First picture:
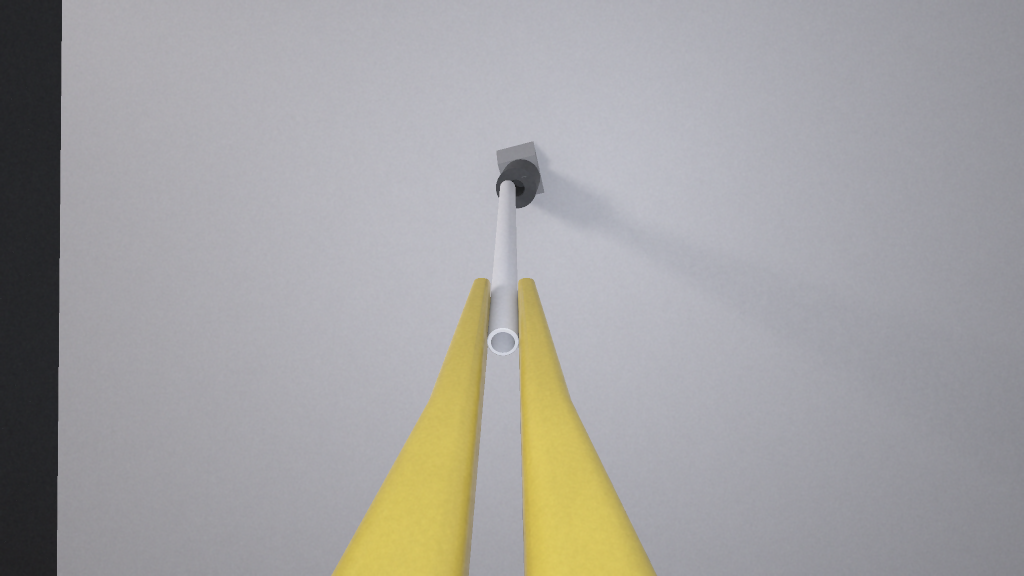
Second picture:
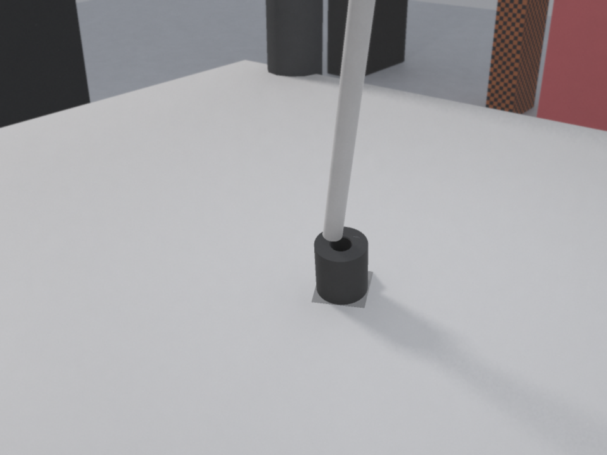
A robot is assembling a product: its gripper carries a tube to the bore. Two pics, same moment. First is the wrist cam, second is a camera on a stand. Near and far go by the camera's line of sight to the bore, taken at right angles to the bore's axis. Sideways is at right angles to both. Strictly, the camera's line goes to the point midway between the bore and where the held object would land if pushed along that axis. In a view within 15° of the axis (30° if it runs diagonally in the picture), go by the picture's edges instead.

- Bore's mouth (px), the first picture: x=516, y=188
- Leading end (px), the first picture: x=507, y=187
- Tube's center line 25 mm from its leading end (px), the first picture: x=507, y=202
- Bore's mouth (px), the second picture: x=341, y=243
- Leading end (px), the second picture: x=332, y=234
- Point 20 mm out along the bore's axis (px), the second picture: x=340, y=197
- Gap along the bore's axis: 2 mm
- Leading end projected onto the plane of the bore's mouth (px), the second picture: x=332, y=239
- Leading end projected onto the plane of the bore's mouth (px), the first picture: x=508, y=186
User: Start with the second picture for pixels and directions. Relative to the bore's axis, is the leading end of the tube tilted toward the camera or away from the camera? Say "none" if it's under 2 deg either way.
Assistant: Away
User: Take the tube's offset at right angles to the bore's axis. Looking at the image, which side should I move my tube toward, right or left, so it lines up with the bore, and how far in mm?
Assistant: Right, 3 mm
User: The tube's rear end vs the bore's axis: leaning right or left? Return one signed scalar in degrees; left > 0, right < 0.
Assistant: -6.6
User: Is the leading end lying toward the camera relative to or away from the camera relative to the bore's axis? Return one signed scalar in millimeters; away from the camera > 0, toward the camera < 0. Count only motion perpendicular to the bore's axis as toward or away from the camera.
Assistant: 2
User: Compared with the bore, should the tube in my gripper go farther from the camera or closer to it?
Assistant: It should go closer to the camera.
